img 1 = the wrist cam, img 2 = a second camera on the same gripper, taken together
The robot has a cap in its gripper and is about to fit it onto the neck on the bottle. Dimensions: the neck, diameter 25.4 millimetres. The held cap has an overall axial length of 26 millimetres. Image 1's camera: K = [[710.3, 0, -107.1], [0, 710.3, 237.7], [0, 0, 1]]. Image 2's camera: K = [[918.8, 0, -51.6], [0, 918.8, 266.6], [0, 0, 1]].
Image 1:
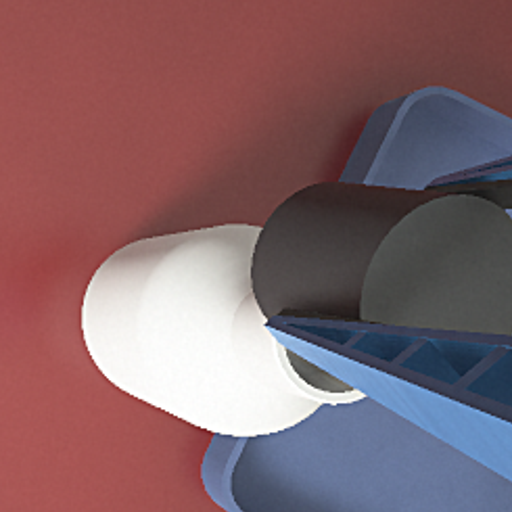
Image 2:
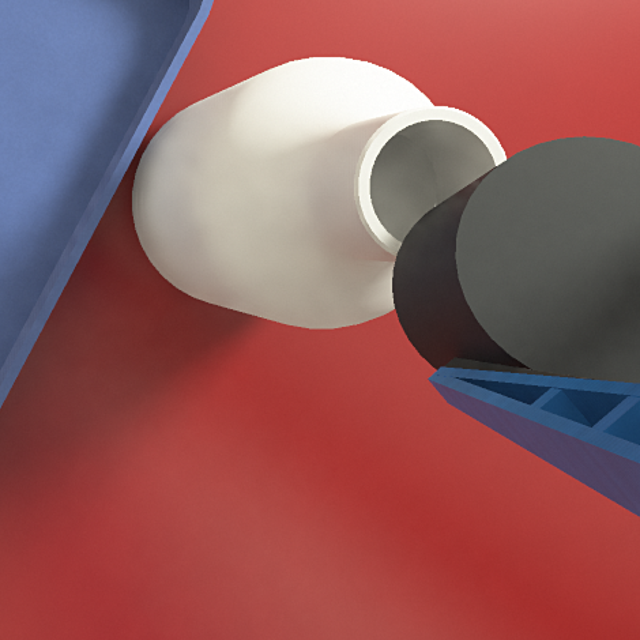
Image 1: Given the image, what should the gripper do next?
Tilt the cap's back end 12 deg up in the image and 11 deg closer to the camera, pivoting on its leading end. Shift the cap 15.9 mm down in the image and 7.4 mm farther from the camera. Then guide it straight on.

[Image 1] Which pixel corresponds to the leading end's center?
[322, 262]

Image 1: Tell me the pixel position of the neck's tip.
[335, 342]

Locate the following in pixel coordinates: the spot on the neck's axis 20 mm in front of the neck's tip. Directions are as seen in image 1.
[404, 351]

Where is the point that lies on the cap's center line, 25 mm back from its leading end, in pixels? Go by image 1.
[440, 291]

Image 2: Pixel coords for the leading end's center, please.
[502, 290]

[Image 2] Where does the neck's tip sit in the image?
[434, 185]

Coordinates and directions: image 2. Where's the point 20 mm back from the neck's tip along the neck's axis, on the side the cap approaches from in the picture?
[514, 179]

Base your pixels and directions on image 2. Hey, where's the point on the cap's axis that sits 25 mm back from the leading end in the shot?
[588, 261]

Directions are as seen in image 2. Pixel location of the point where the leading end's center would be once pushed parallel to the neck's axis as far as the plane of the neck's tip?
[472, 287]

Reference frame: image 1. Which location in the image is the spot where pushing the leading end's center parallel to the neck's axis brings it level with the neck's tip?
[300, 263]
